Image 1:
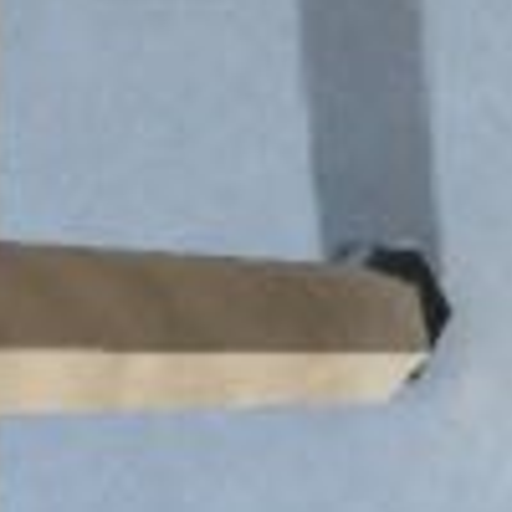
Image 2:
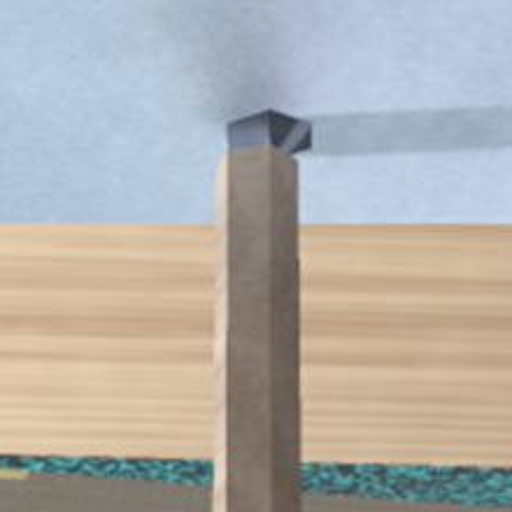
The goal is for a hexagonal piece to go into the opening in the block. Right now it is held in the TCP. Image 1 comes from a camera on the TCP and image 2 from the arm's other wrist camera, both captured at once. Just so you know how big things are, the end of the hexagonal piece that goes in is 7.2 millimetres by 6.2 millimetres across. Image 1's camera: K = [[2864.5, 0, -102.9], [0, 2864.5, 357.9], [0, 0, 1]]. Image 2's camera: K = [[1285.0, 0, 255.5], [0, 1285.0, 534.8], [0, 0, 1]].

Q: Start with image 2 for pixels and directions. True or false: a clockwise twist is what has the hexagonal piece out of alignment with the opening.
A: True

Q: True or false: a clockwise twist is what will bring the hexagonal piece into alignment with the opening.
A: False

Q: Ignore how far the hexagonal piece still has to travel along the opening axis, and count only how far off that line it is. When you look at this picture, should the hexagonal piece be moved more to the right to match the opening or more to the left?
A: right

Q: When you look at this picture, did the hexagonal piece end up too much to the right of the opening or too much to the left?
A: left

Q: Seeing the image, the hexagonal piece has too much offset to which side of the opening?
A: The left
